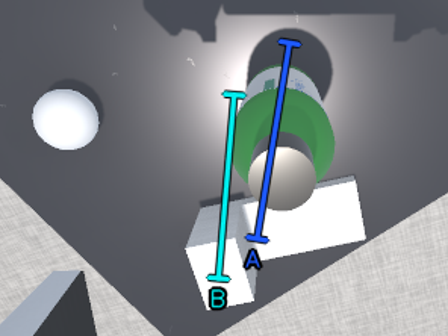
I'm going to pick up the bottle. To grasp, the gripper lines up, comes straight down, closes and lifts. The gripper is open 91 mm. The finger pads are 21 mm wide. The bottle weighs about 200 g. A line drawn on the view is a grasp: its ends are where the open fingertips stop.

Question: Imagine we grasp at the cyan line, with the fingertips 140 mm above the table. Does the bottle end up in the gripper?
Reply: No.
